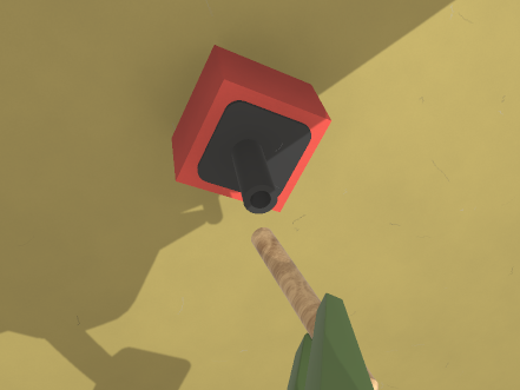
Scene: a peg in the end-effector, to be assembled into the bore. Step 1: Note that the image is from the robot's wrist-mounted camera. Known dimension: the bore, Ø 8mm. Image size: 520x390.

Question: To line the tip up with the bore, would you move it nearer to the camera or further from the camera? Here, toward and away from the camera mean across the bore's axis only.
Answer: Further

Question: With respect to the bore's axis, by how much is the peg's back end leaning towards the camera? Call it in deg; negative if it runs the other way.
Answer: 5

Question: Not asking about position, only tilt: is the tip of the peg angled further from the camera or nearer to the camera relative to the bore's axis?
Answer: Further

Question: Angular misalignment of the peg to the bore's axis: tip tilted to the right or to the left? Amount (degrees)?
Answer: Left, 10°

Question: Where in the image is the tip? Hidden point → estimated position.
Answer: (261, 236)

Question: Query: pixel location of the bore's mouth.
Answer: (260, 199)

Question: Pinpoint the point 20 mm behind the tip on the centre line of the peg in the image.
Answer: (281, 266)

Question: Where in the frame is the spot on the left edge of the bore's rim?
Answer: (250, 202)

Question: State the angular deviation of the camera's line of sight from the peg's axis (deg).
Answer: 35°

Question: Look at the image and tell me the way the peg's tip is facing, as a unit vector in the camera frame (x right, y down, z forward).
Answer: [-0.41, -0.40, 0.82]

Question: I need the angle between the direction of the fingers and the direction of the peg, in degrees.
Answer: 25°

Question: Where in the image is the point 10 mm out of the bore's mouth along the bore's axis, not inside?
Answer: (265, 214)

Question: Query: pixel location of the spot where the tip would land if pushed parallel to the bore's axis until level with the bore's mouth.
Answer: (251, 197)

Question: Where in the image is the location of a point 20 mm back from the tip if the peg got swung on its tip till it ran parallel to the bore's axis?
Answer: (271, 274)

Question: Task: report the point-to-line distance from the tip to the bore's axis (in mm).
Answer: 3.8 mm
